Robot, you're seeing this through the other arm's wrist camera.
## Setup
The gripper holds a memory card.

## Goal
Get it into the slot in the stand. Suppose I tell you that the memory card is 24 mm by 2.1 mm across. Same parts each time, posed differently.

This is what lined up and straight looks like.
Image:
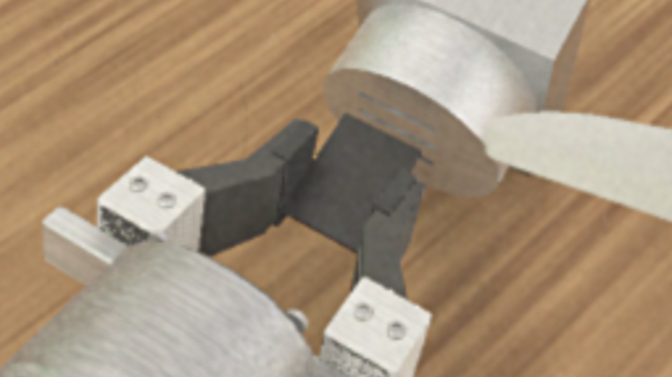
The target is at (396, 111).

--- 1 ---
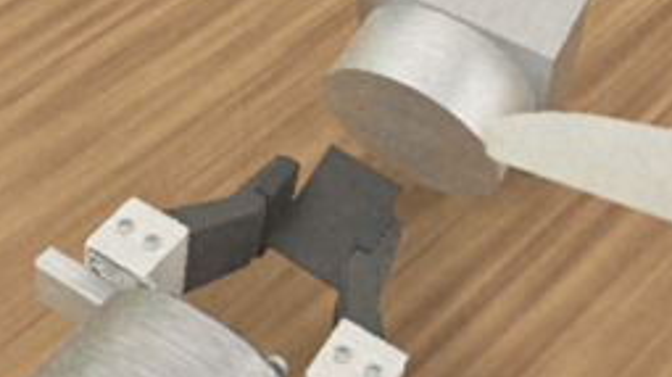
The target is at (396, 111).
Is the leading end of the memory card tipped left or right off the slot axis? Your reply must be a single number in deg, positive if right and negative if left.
1

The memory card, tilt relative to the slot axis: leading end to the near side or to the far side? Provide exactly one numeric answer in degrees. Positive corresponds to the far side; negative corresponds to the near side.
-9

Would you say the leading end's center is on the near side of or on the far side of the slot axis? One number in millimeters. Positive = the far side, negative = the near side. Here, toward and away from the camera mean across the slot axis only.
12.8

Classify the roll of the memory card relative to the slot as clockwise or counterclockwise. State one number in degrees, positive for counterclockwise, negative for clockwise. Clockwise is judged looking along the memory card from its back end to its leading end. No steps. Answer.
-1
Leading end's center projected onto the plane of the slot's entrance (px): (389, 128)

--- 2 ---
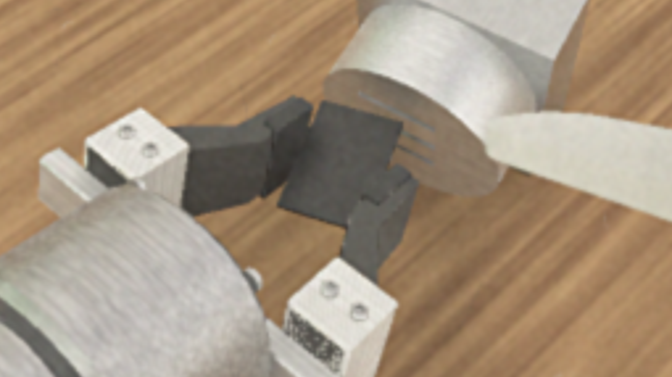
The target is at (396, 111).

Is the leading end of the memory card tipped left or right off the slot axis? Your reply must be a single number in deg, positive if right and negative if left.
-10

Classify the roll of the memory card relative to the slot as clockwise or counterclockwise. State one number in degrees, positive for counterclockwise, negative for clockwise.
2
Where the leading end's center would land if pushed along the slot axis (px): (371, 99)
